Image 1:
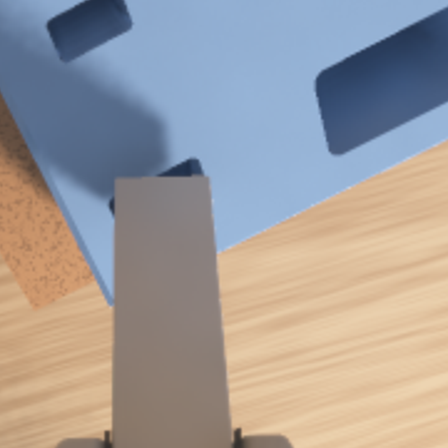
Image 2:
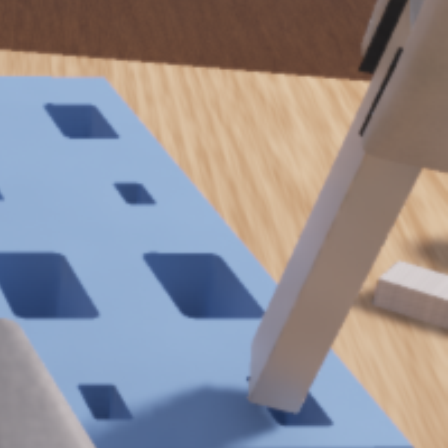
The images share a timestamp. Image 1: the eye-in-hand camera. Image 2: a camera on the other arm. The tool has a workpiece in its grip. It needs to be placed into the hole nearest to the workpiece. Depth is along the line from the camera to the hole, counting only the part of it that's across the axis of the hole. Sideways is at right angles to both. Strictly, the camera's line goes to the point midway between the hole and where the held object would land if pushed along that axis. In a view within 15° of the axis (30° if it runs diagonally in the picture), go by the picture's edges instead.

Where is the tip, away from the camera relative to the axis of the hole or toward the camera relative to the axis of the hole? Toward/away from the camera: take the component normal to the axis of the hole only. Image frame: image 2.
toward
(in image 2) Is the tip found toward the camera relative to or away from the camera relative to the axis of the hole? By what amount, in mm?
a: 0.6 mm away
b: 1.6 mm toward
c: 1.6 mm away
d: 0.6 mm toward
b
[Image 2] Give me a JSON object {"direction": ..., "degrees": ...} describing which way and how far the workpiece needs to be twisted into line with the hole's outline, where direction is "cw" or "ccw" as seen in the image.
{"direction": "ccw", "degrees": 19}
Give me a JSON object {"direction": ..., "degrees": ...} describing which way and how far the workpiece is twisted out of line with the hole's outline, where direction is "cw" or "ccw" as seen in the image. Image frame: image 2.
{"direction": "cw", "degrees": 19}
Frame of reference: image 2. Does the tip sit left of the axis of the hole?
yes
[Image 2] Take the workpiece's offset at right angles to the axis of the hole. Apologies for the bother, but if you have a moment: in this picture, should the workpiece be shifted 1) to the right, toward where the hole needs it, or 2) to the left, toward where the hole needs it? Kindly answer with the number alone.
1
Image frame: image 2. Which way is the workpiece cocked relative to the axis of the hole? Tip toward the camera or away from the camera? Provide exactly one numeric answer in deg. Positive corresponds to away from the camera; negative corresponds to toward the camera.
+14
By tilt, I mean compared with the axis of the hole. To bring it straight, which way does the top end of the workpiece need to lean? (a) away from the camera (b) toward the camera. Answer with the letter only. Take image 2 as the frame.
a
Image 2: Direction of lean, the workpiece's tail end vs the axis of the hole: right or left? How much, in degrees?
right, 9°
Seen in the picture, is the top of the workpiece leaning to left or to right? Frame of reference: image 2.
right
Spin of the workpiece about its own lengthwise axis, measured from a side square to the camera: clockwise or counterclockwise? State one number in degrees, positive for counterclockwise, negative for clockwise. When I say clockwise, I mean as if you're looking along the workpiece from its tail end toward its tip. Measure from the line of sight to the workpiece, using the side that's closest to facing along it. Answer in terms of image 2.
+15
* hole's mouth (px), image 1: (160, 201)
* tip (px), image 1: (162, 197)
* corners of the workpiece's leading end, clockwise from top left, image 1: (114, 177), (210, 174), (208, 217), (116, 219)
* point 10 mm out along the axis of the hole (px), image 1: (177, 230)
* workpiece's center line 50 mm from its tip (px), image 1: (170, 422)
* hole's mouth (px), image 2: (288, 400)
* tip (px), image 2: (274, 376)
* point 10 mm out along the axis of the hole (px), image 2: (301, 350)
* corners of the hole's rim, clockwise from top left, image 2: (243, 376), (297, 375), (336, 426), (279, 426)
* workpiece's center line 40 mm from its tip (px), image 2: (360, 198)
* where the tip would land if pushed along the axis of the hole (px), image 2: (268, 400)
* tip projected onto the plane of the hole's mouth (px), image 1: (154, 184)
